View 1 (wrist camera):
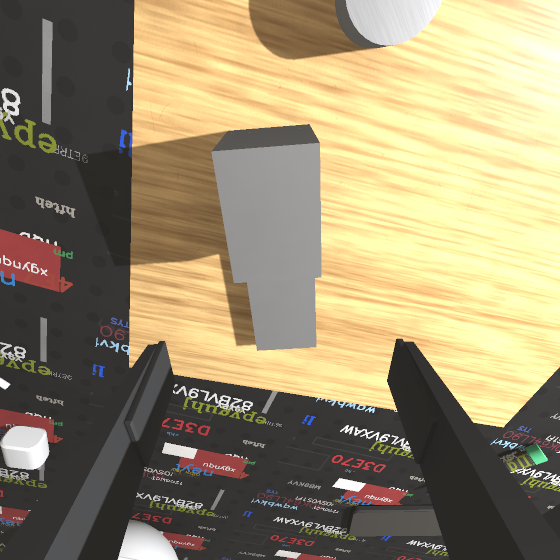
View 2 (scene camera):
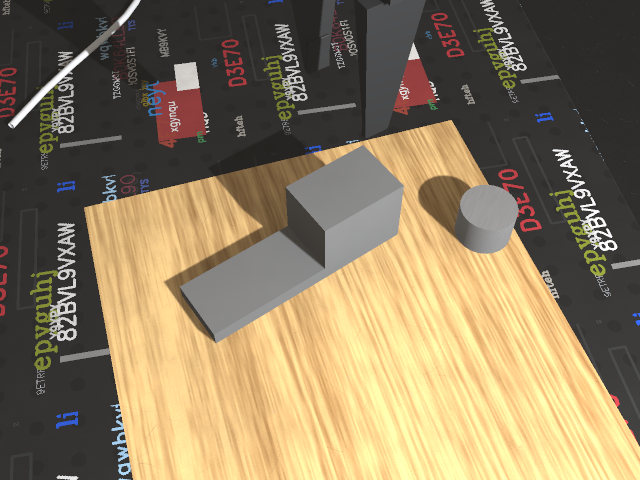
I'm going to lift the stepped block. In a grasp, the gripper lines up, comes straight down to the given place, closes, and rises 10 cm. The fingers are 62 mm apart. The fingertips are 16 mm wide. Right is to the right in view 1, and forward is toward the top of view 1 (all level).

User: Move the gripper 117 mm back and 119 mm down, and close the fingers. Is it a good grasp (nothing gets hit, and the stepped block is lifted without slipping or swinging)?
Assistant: No

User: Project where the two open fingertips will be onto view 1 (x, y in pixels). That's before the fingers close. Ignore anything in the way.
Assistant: [239, 359] and [321, 358]

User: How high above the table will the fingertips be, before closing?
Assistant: 32 mm
